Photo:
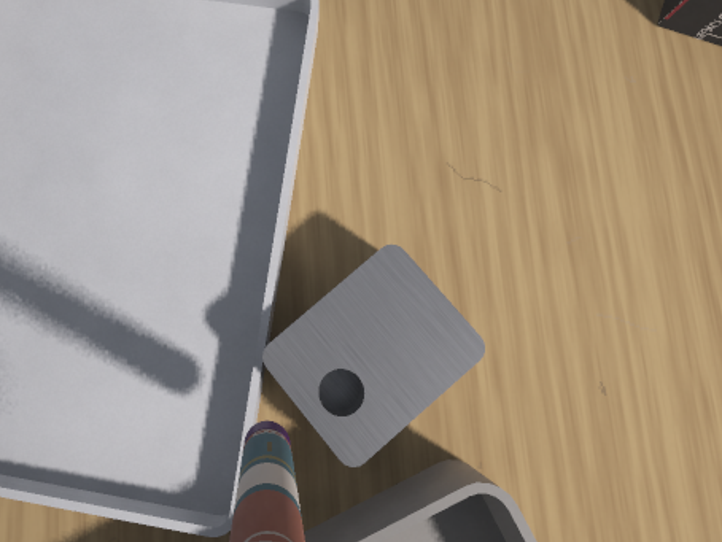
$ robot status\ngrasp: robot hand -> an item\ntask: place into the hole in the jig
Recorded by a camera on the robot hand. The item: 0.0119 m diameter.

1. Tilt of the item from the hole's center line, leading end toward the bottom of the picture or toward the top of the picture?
Up

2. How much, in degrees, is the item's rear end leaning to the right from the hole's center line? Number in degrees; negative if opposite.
3

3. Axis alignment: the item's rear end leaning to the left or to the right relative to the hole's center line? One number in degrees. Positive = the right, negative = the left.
3

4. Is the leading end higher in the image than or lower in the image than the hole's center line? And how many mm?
12.3 mm lower

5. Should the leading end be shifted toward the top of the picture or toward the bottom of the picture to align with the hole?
Up
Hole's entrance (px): [341, 392]
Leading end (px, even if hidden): [267, 443]
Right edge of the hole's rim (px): [364, 392]
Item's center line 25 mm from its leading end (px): [267, 465]
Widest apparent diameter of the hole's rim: 48 px
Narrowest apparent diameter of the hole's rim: 46 px
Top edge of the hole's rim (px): [340, 368]
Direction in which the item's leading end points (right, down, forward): [0.00, 0.16, 0.99]

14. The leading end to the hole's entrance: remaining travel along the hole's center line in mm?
Unclear from nearly end-on: about 4 to 27 mm. A look from the side would help.
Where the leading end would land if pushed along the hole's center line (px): [269, 439]
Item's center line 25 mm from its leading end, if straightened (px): [260, 457]
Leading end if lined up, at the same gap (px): [342, 394]
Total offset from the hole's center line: 23.3 mm
